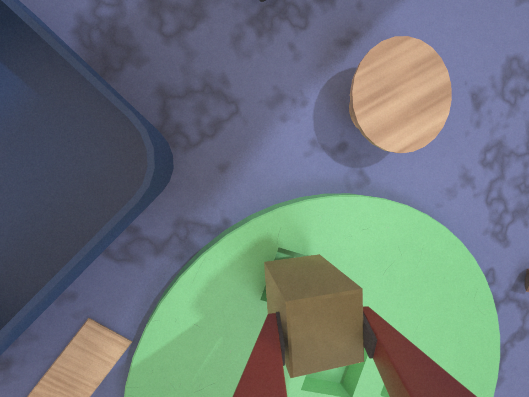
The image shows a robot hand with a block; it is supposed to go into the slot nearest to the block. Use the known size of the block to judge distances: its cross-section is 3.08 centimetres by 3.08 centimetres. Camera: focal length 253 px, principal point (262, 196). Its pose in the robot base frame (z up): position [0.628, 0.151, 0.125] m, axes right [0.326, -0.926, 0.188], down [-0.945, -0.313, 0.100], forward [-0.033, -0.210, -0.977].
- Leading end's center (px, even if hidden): (293, 284)
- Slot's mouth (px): (294, 280)
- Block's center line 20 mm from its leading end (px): (306, 303)
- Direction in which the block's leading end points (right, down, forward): [-0.19, -0.10, 0.98]
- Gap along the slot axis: 7.1 mm
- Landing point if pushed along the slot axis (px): (289, 279)
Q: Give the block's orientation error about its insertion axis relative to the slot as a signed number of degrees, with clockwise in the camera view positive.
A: -23.4°
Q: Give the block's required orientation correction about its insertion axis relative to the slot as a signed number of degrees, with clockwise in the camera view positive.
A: 23.4°
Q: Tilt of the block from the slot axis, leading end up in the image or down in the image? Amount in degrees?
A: 0.0°
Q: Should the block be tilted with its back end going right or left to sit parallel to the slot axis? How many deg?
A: 0.0°
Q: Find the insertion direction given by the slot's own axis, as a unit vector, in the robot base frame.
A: [0.00, 0.00, -1.00]
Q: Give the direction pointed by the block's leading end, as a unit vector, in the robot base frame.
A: [0.00, 0.00, -1.00]
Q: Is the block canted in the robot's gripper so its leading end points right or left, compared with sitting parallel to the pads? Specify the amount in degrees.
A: 7.8° left
